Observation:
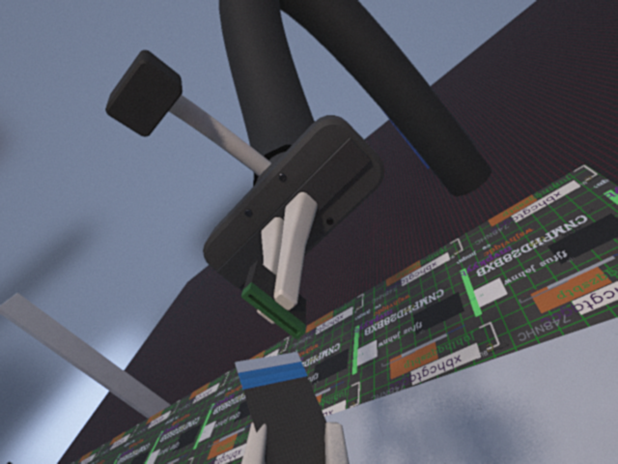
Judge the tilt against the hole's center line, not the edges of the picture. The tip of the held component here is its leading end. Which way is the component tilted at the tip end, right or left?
Left
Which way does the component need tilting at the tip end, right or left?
Right
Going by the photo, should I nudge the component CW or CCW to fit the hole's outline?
Nudge it 22° CW.
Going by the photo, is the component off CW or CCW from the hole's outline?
It's off 22° CCW.
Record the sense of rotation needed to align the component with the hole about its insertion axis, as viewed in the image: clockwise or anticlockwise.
clockwise
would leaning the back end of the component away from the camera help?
no
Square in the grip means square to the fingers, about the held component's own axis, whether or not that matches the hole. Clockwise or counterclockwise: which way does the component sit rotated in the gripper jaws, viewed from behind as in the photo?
Clockwise
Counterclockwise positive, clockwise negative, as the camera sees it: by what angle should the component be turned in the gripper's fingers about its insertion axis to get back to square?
25°
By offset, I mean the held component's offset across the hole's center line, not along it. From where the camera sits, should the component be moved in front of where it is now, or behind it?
in front
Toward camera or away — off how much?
6.1 mm away from the camera.
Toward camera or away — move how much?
6.1 mm toward the camera.
